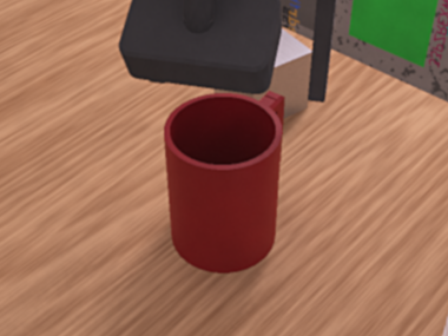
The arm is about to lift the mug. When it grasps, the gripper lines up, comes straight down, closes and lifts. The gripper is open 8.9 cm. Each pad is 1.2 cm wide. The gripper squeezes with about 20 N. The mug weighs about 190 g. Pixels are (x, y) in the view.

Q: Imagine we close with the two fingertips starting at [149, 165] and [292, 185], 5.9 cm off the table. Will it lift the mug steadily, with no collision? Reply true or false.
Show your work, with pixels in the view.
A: Way in: clear.
The fingers overlap it by 3.1 cm from their tips.
Width at the pads: 6.8 cm
Once gripped, the pads press on it head-on.
Weight: about 190 g
Center of mass: [228, 184], 1.3 cm horizontally from the middle of where it's gripped
The pads can hold that.
Answer: true
